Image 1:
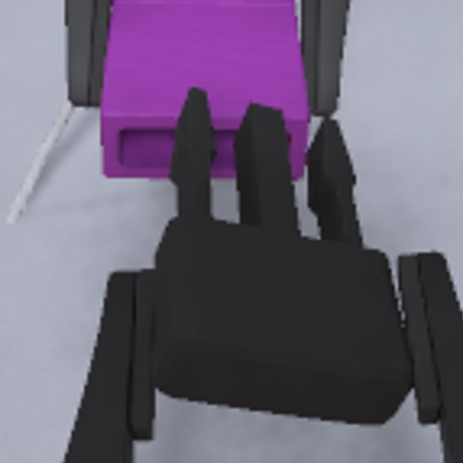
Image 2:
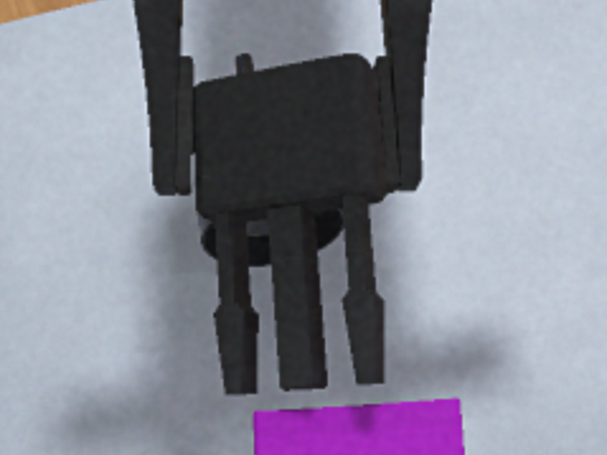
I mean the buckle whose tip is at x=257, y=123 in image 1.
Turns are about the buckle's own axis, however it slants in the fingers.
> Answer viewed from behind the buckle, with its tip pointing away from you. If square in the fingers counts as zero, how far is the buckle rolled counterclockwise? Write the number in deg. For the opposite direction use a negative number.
-22

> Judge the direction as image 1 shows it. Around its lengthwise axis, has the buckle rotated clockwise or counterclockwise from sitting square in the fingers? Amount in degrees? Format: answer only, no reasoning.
Clockwise, 22 degrees

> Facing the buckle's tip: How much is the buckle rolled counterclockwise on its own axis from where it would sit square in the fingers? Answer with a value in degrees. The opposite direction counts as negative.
22
